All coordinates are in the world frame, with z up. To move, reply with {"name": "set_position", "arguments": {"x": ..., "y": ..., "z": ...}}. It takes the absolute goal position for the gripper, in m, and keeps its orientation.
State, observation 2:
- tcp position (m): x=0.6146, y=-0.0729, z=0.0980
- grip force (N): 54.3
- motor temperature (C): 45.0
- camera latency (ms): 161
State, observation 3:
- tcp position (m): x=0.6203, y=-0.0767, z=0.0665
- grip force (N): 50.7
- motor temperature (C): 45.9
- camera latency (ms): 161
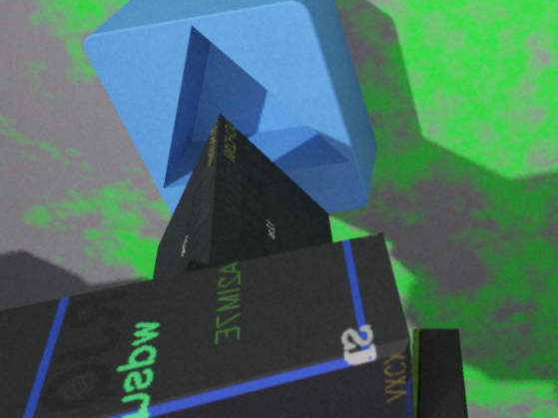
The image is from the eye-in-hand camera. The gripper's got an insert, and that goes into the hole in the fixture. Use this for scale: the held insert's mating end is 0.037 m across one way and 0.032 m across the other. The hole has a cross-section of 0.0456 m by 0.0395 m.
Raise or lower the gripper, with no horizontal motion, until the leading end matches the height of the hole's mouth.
{"name": "set_position", "arguments": {"x": 0.6203, "y": -0.0767, "z": 0.0581}}
